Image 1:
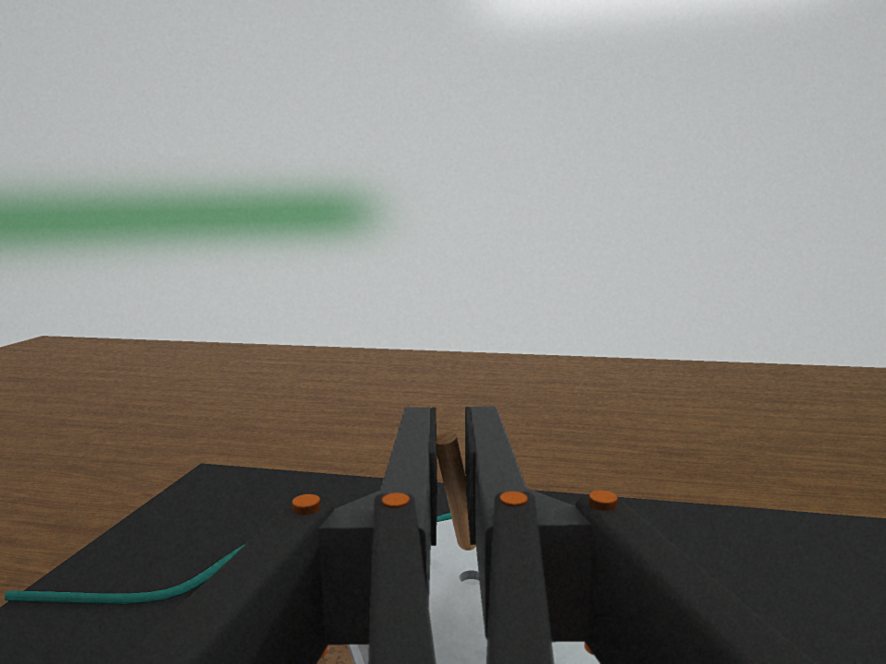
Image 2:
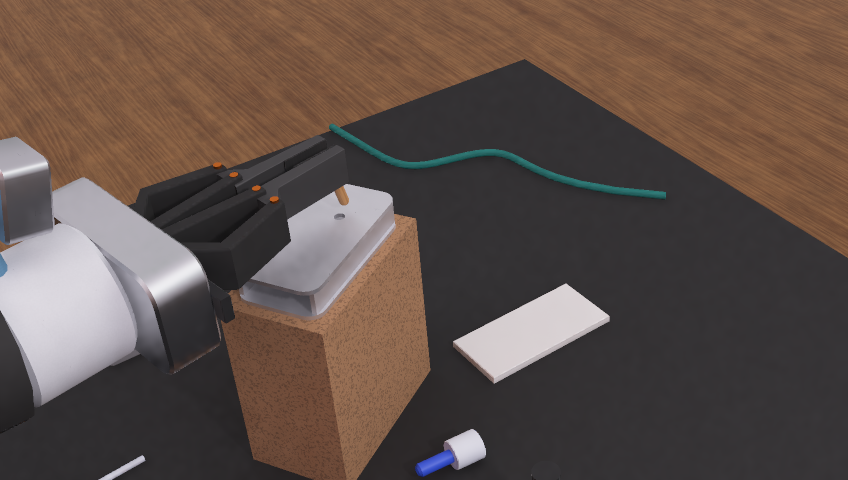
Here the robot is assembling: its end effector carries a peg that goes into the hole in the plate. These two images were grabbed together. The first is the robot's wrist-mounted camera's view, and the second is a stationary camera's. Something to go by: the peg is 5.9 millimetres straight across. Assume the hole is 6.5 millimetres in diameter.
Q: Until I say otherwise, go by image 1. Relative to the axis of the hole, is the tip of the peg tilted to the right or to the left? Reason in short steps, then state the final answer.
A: Tip at [469, 547]
30 mm back along its center line: [448, 453]
If it were straight, that would be at [469, 442]
The difference has a component of 20.4 px to the left
At about 3.92 px/mm, that's 20.4 / 3.92 = 5.2 mm
Its back end leans asin(5.2 / 30) = 10° that way, so its tip points to the right
So: right
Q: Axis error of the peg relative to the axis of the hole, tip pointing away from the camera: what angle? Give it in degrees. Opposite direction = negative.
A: 10
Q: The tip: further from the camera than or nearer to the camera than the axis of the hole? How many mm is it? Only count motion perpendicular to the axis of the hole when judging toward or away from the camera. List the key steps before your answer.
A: Image 1: tip at [469, 547], hole at [471, 577]
Image 2: tip at [345, 204], hole at [339, 216]
Let g be the gap along the axis, d the offset away from image 1's camera, and s the offset to the right in image 1
s ≈ -0.4 mm
In image 1 it looks 7.5 mm out along the axis: 0.84 g + 0.54 d = 7.5
In image 2 it looks 4.5 mm across the axis (right is positive): 0.84 d + 0.55 s = 4.5
Solving: g = 5.3 mm, d = 5.6 mm
So: further, 5.6 mm
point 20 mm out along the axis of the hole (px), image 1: [471, 507]
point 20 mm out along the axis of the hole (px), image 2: [335, 187]
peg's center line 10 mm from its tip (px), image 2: [339, 190]
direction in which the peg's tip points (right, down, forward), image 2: [0.31, 0.77, 0.55]
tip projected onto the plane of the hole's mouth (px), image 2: [346, 212]
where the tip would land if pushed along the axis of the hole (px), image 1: [469, 565]
